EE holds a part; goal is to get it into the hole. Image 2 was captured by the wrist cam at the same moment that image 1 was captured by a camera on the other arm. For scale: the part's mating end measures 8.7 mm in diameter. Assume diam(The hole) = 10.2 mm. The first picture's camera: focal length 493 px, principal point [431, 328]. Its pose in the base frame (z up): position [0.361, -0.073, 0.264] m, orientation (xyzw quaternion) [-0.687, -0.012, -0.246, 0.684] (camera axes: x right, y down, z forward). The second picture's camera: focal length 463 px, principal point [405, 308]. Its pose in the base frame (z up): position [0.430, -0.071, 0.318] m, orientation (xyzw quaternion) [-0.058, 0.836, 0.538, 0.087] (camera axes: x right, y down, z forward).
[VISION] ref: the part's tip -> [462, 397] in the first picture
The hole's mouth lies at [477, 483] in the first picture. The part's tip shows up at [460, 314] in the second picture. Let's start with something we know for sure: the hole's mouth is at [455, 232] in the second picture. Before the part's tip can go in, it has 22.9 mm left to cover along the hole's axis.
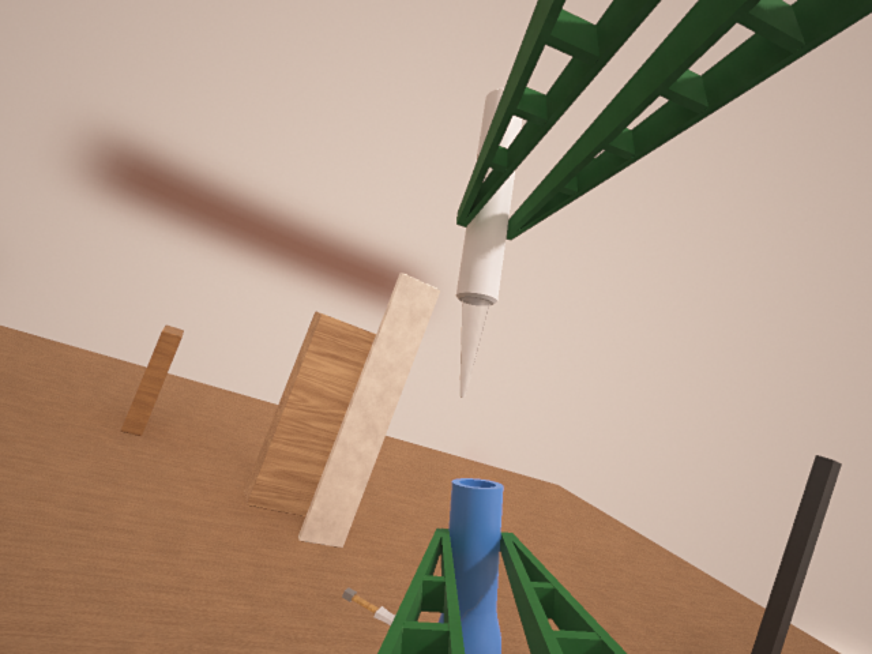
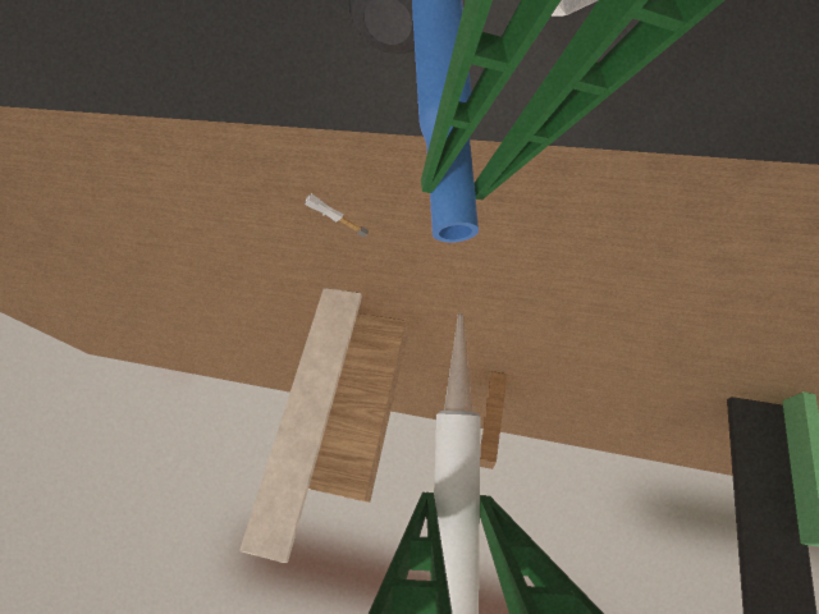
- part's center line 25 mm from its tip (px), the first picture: [473, 317]
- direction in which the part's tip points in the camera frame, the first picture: [-0.15, 0.97, -0.17]
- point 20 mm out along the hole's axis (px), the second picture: [460, 294]
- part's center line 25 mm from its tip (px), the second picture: [458, 394]
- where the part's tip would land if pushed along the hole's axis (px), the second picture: [455, 247]
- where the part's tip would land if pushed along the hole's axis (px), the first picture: [457, 475]

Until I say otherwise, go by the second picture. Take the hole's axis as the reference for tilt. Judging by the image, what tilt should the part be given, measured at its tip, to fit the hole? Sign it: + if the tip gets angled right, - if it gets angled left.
-6°

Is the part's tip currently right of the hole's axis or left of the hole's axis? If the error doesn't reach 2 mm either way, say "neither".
neither

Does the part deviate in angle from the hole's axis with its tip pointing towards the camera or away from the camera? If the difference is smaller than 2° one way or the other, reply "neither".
neither

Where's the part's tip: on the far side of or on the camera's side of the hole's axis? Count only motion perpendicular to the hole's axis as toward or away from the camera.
far side

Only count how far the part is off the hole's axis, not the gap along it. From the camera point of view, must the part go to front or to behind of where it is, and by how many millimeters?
To front, 11.7 mm

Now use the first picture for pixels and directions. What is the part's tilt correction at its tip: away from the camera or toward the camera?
The tip needs 4° away from the camera.

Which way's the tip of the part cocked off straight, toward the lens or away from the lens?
Toward
